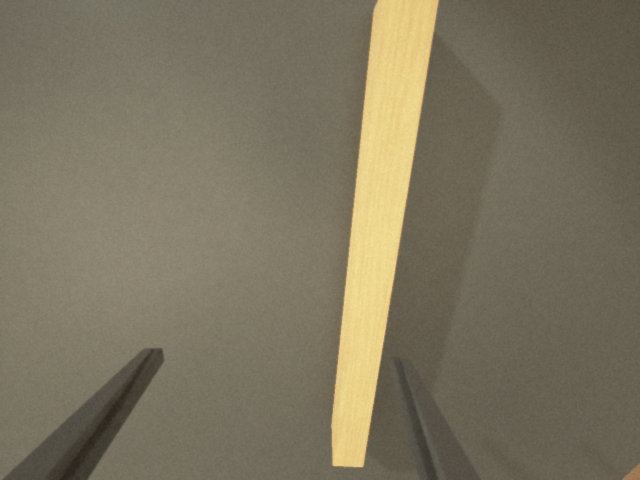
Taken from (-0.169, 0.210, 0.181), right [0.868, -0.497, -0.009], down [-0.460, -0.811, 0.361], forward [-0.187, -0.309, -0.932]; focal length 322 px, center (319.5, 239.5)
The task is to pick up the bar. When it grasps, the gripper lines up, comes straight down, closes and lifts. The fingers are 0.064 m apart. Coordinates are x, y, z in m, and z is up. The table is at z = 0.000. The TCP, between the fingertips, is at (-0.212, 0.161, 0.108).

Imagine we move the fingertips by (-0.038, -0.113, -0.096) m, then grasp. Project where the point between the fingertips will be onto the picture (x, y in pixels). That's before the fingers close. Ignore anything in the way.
(337, 396)

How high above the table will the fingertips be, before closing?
0.012 m

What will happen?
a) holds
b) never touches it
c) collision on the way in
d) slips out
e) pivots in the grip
a
